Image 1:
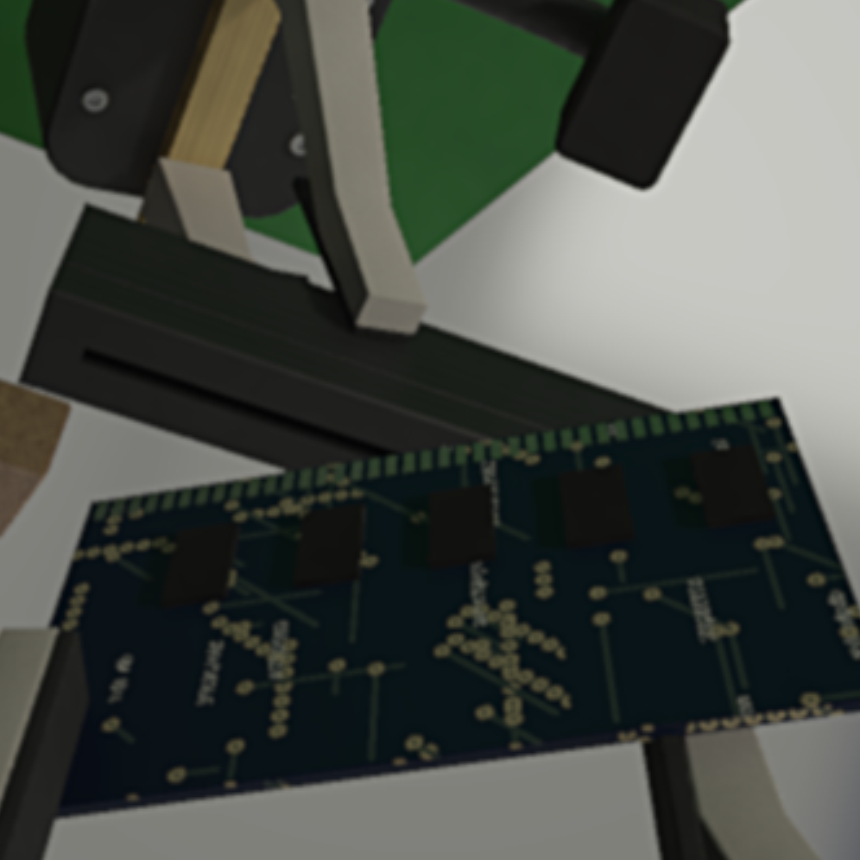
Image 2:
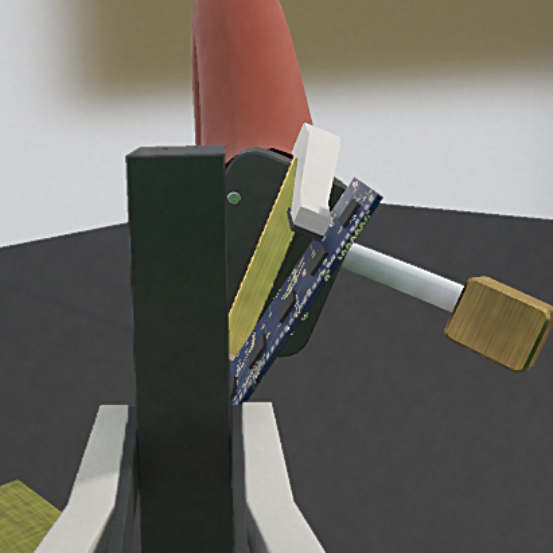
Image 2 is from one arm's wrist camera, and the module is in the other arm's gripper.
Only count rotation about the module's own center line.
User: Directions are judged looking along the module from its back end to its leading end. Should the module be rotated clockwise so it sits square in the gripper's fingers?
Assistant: Yes
